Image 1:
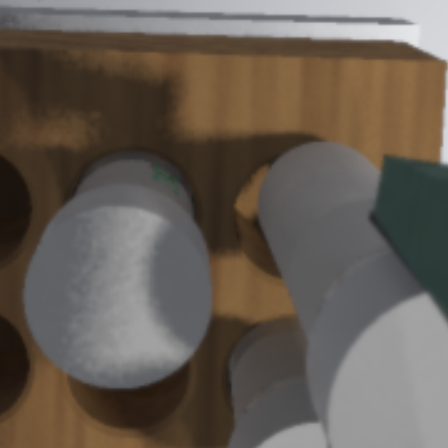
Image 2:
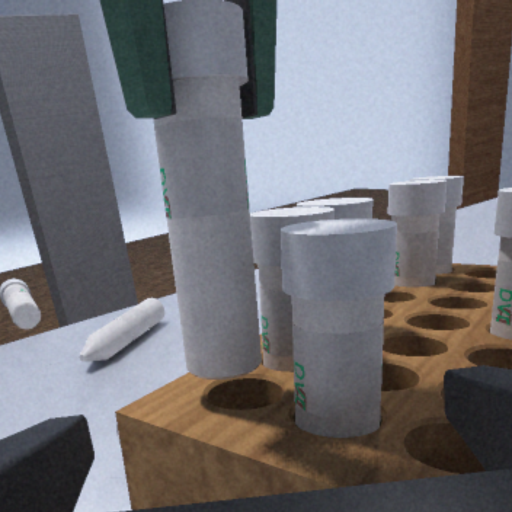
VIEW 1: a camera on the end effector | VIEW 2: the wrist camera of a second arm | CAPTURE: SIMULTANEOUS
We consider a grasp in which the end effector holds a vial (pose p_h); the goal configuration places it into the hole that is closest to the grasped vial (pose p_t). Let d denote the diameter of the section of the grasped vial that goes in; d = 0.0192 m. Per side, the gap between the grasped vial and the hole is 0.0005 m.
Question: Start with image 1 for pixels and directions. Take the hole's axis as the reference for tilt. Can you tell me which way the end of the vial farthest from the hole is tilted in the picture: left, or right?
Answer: Right

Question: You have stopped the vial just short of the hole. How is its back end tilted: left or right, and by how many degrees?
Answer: Right, 2°

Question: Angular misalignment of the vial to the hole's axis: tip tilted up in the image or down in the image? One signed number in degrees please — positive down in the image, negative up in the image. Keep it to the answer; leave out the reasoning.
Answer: 0

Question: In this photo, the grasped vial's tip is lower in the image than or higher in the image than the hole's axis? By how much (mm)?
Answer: Higher, 4.8 mm

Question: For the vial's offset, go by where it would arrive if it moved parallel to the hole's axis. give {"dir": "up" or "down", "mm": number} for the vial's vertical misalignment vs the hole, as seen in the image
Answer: {"dir": "up", "mm": 4.8}

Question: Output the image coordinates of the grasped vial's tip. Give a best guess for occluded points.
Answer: (320, 203)

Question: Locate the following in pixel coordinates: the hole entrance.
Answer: (298, 220)

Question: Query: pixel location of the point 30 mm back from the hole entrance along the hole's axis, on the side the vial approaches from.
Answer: (321, 276)

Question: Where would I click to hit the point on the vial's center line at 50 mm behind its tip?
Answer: (394, 313)

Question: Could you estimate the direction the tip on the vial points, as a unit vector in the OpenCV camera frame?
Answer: [0.00, -0.15, 0.99]

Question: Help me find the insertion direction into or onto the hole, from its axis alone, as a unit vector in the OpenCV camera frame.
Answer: [0.04, -0.14, 0.99]

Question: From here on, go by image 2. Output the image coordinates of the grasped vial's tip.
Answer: (224, 366)

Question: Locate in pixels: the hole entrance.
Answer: (244, 390)

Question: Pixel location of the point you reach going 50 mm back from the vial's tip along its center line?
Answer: (201, 156)

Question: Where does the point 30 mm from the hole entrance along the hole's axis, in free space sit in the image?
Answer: (237, 278)

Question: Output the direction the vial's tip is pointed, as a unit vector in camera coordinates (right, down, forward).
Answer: [0.10, 0.94, 0.32]

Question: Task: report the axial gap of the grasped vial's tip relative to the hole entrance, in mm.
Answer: 8.1 mm

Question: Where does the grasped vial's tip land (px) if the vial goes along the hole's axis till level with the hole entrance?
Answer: (226, 395)

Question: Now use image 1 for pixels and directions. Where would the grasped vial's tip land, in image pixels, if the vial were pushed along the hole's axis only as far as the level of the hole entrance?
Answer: (314, 191)
